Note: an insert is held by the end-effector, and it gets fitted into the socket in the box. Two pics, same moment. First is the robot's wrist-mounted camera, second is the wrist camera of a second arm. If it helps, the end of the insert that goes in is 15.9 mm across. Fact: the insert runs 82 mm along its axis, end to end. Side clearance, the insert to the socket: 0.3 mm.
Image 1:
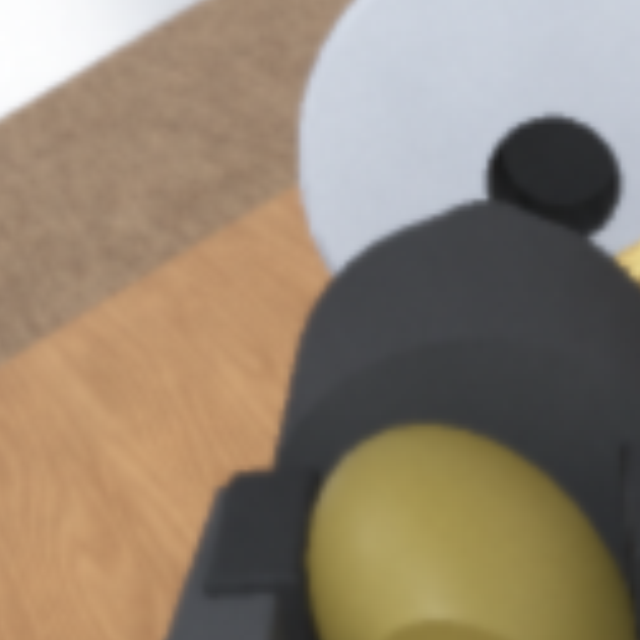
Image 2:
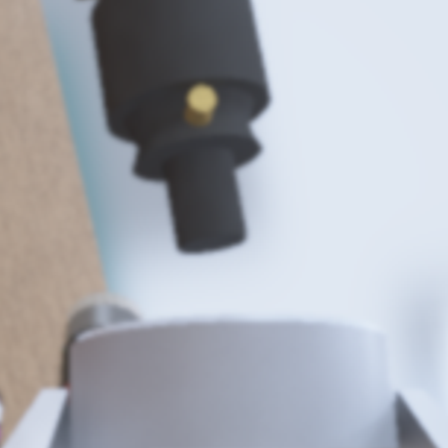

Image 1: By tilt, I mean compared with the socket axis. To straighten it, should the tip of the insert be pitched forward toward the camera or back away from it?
The tip should be pitched back away from the camera.

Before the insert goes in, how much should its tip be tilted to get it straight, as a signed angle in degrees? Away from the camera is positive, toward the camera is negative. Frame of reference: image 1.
+5.0°

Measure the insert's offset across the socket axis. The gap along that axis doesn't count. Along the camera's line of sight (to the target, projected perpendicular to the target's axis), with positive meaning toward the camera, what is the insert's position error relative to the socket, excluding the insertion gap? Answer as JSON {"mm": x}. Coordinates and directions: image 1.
{"mm": -5.1}
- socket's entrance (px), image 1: (553, 183)
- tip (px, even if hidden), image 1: (485, 262)
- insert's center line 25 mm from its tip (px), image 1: (484, 364)
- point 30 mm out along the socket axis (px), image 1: (536, 255)
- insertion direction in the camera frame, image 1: [0.06, -0.40, 0.91]
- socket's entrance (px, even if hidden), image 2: (217, 339)
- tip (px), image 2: (212, 245)
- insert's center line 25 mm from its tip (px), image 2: (193, 137)
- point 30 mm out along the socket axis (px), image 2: (212, 196)
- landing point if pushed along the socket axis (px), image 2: (215, 344)
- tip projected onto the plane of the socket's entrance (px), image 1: (501, 210)
